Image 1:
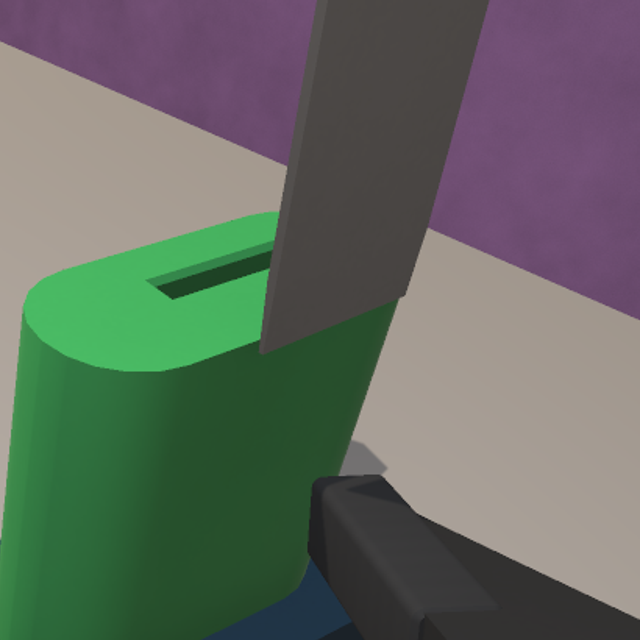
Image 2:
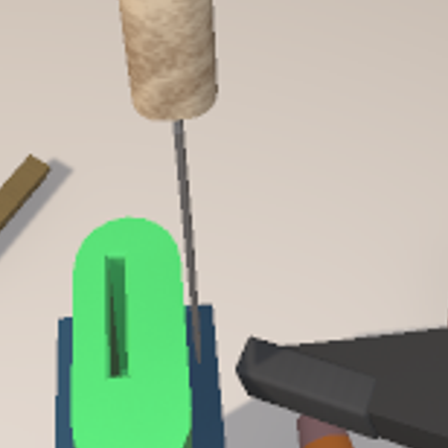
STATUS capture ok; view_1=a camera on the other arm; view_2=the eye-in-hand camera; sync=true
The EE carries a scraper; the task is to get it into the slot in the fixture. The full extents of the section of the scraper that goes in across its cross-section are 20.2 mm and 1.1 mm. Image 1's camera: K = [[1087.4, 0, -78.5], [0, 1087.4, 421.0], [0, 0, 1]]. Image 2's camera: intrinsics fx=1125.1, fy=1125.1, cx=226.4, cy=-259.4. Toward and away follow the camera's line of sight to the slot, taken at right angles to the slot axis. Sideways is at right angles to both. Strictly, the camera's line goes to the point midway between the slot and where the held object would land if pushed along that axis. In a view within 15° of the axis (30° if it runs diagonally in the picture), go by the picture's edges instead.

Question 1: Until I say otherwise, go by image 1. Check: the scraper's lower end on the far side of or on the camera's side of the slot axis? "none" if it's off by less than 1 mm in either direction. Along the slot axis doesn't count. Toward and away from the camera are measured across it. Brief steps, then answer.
Image 1: tip at [334, 323], slot at [241, 263]
Image 2: tip at [195, 308], slot at [117, 311]
Let g be the gap along the axis, d the offset away from image 1's camera, and s the offset to the right in image 1
s ≈ 10.6 mm
In image 1 it looks -4.2 mm out along the axis: 0.88 g + 0.47 d - 0.02 s = -4.2
In image 2 it looks 14.2 mm across the axis (right is positive): -0.55 d + 0.84 s = 14.2
Solving: g = 0.6 mm, d = -9.6 mm
=> camera's side
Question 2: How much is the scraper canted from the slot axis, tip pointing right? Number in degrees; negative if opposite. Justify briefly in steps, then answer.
Tip at [334, 323]
30 mm back along its center line: [402, 21]
If it were straight, that would be at [426, 21]
The difference has a component of 23.3 px left
At about 12.71 px/mm, that's 23.3 / 12.71 = 1.8 mm
Its back end leans asin(1.8 / 30) = 3° that way, so its tip points right
=> +3
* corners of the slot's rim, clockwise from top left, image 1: [154, 281], [303, 235], [323, 246], [173, 294]
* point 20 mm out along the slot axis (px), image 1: [282, 86]
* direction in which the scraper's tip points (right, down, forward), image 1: [0.04, 0.79, 0.61]
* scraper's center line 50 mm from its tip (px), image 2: [181, 152]
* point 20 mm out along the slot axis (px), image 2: [111, 249]
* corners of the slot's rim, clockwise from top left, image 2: [108, 256], [124, 254], [127, 372], [109, 374]
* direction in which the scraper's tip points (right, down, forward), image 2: [0.03, 0.79, 0.61]
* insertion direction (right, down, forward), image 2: [0.00, 0.83, 0.56]
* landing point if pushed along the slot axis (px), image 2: [195, 310]
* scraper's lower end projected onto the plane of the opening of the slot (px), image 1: [332, 329]
